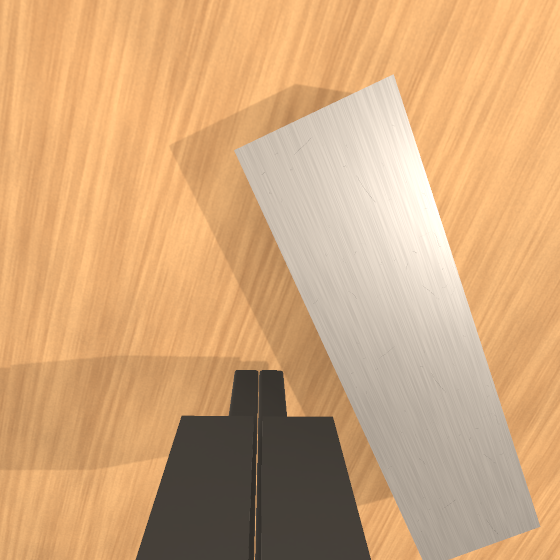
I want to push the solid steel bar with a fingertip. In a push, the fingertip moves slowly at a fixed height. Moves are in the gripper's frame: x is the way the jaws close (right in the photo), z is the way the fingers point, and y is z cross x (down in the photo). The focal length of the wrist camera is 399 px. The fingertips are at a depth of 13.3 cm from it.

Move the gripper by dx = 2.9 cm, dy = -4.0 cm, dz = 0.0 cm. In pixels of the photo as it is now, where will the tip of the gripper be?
(357, 282)

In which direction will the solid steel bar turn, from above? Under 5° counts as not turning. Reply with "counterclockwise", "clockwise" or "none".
clockwise

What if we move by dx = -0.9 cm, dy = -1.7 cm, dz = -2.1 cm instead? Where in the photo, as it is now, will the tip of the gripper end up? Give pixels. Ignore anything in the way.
(224, 382)

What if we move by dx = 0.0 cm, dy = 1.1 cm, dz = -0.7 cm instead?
(257, 436)

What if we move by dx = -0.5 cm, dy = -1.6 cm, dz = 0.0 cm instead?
(242, 350)

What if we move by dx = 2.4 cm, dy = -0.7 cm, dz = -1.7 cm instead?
(341, 407)
